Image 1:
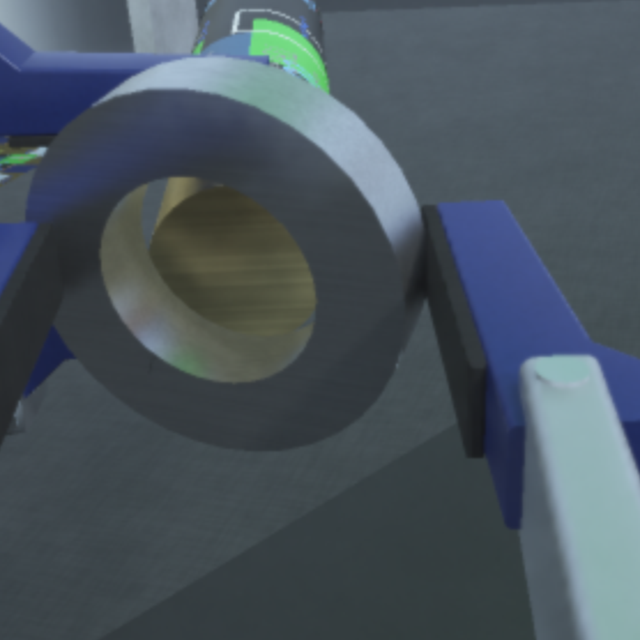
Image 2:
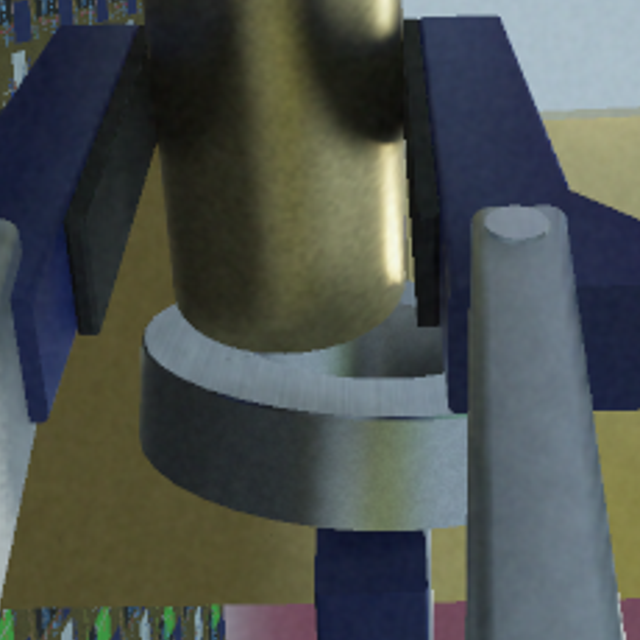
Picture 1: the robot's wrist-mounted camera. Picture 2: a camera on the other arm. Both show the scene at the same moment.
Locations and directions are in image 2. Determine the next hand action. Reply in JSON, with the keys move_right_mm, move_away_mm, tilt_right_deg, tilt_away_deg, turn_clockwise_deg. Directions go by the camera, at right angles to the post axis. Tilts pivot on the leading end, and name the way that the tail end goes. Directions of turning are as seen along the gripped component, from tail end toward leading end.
{"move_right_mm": -8.2, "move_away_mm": -1.0, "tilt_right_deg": 5, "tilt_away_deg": 20, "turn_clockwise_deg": 0}
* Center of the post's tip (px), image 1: (237, 269)
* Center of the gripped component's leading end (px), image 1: (240, 242)
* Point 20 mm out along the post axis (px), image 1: (230, 337)
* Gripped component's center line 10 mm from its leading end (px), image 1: (209, 279)
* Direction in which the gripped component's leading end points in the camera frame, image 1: [0.35, -0.47, 0.81]
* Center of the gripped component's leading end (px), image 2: (365, 335)
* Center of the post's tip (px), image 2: (290, 279)
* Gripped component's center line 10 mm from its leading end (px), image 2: (361, 420)
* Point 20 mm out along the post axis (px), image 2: (298, 419)
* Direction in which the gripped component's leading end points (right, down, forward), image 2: [0.04, -0.99, -0.12]
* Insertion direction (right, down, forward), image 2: [-0.02, -0.89, -0.46]
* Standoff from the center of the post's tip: 9.0 mm
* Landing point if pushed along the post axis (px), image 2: (363, 270)
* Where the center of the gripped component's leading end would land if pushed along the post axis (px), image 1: (243, 215)
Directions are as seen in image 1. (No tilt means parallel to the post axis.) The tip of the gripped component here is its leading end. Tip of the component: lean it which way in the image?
Left
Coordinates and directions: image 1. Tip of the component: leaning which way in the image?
Right
